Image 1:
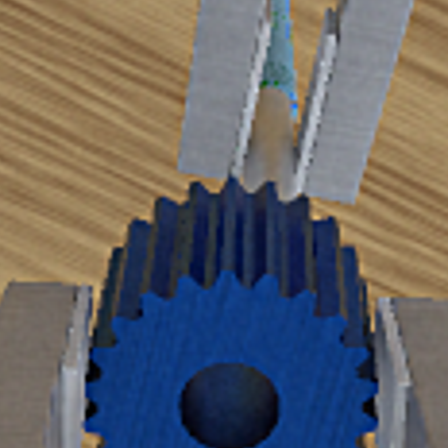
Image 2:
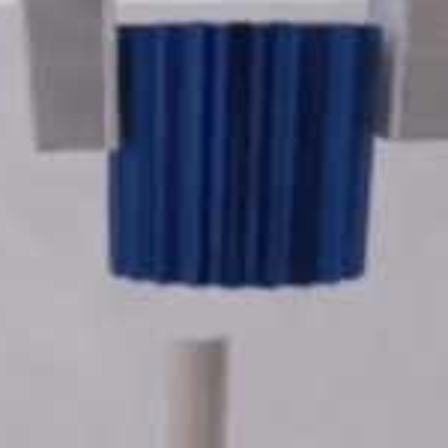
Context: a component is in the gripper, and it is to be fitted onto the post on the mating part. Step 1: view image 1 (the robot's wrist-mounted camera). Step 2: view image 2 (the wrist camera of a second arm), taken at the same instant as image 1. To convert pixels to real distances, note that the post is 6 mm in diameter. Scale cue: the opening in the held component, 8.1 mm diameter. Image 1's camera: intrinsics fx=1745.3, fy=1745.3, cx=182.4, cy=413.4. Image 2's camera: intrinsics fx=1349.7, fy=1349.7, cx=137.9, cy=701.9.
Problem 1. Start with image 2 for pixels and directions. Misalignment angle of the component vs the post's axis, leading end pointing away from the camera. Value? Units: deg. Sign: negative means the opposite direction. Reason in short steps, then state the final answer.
If it were straight, the component would be seen about 80° from end-on
It's seen about 83° from end-on
Its tail end leans 83 - 80 = 3° further from the camera, so its leading end points nearer to the camera
So: -3
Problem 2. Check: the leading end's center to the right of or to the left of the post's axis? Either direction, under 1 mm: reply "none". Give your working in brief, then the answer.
Leading end at (236, 271), post at (199, 332)
Gap along the axis ≈ 5.5 mm
Pushed straight on, it lands at (234, 331)
Its miss has a component of 34.9 px to the right
Scale that way ≈ 10.6 px/mm
Offset = 34.9 / 10.6 = 3.3 mm
So: Right
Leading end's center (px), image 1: (234, 301)
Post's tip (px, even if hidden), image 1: (271, 280)
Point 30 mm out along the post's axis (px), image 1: (274, 420)
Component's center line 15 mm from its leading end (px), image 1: (230, 377)
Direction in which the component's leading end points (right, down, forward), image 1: [0.04, -0.47, 0.88]
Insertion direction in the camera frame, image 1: [0.04, -0.43, 0.90]
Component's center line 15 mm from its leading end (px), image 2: (241, 94)
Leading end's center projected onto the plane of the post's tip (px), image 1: (234, 279)
